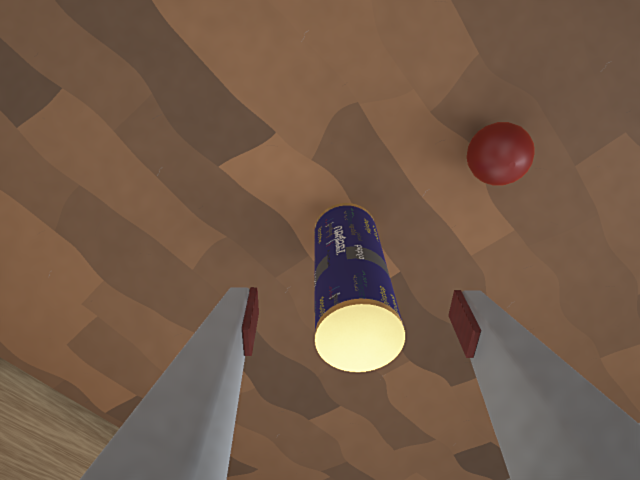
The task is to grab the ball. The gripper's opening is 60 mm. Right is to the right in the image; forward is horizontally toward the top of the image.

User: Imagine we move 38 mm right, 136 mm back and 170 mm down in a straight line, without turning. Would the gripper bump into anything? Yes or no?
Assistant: Yes
